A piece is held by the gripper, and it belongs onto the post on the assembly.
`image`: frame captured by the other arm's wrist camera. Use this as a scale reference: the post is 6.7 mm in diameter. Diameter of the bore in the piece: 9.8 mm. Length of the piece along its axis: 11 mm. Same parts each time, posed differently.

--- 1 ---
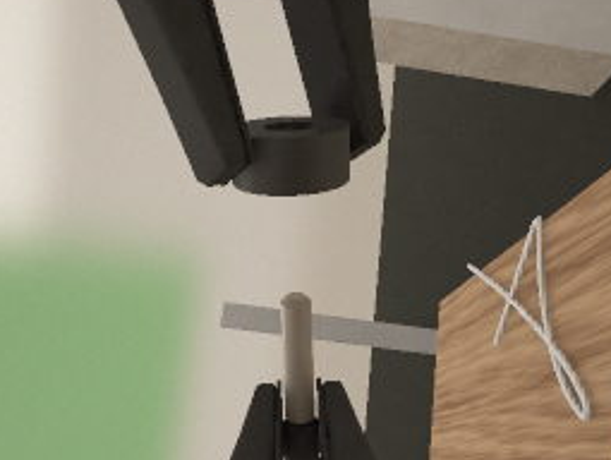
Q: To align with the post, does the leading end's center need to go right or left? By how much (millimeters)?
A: 0.0 mm
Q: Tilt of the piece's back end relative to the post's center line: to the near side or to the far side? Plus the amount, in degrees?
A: 0°
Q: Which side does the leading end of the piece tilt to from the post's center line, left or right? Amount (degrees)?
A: 0°

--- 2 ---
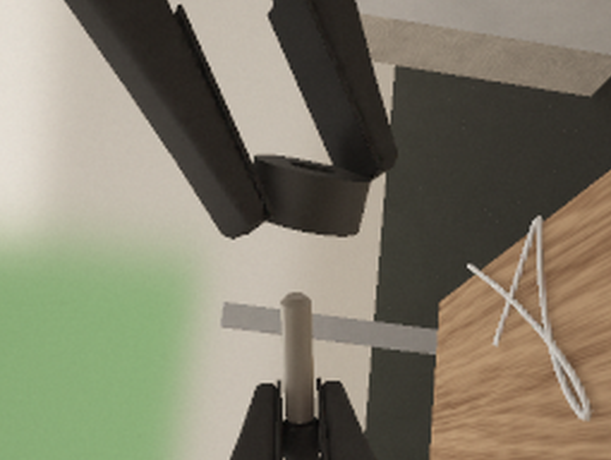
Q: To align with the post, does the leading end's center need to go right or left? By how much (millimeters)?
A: 1.8 mm left
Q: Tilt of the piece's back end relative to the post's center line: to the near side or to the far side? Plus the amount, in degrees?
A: 6° to the far side
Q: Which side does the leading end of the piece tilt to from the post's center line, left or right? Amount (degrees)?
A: 14° left

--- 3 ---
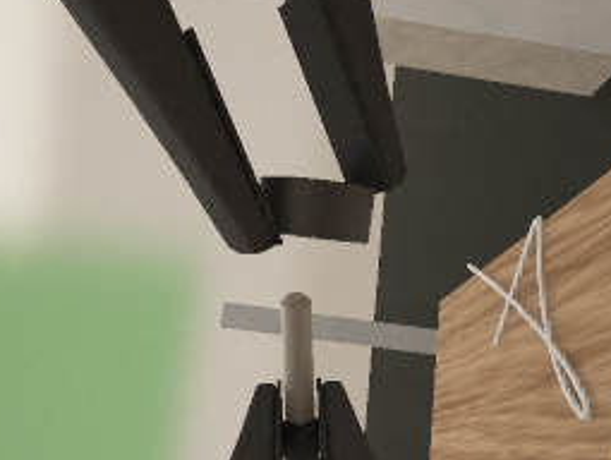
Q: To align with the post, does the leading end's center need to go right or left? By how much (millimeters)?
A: 3.7 mm left
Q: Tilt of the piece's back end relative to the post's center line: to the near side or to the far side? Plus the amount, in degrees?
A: 19° to the far side
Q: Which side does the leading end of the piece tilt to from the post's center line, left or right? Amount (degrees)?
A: 9° left

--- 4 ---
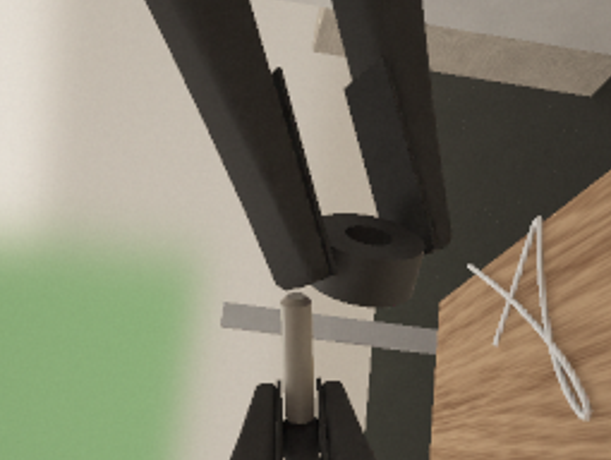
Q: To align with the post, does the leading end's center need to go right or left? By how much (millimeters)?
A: 13.3 mm left
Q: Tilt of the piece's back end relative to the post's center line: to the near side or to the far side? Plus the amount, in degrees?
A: 4° to the near side
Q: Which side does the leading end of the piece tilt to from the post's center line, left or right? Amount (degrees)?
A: 11° left

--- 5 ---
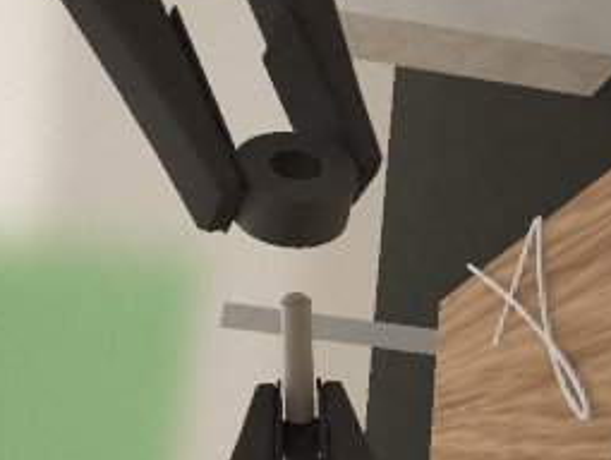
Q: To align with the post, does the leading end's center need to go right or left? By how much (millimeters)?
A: 0.7 mm right
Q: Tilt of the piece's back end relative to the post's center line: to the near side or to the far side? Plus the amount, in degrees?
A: 20° to the near side
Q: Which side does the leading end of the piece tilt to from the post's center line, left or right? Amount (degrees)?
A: 9° left

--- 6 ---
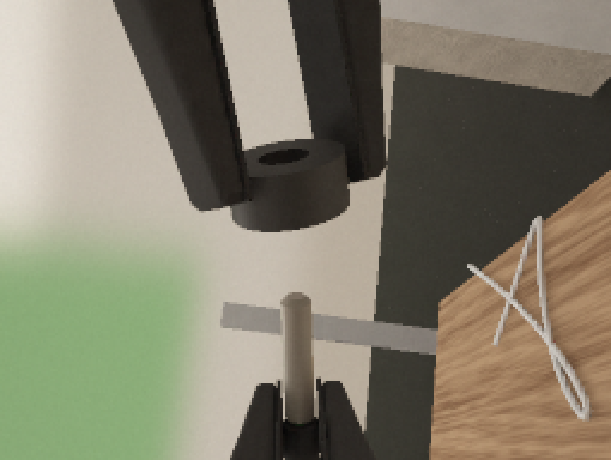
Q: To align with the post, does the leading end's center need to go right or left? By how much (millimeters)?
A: 0.2 mm right
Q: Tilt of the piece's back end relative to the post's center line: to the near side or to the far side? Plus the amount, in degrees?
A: 3° to the near side
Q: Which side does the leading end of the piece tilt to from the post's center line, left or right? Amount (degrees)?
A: 6° right

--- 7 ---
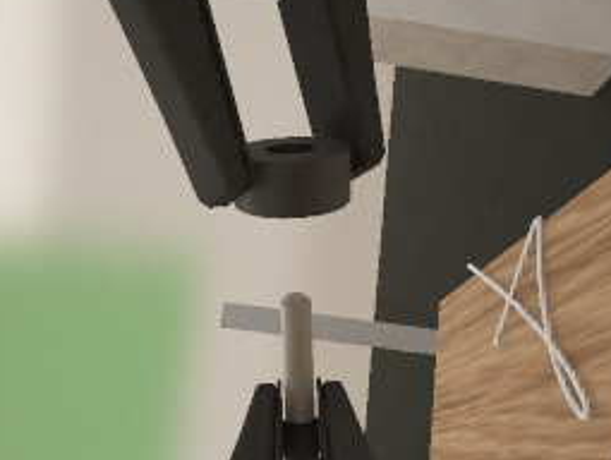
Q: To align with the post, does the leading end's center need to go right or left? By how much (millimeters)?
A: 0.0 mm
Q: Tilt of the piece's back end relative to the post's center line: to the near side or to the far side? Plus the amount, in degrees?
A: 0°
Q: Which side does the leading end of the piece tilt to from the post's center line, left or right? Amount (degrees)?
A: 0°

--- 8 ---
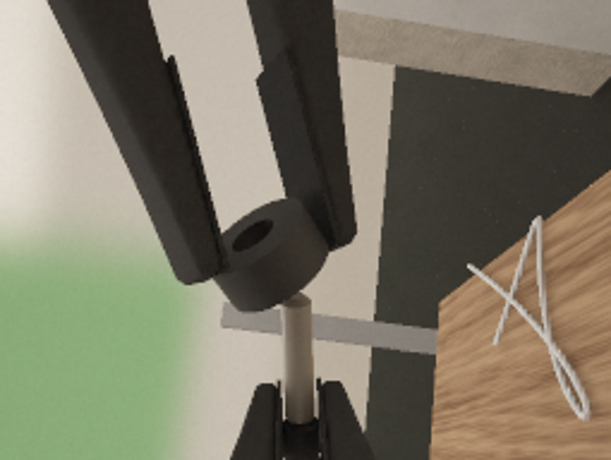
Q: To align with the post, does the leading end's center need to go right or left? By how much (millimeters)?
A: 3.0 mm right
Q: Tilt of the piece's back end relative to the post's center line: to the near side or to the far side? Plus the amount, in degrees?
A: 9° to the near side
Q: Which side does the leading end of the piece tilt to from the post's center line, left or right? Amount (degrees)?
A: 29° right
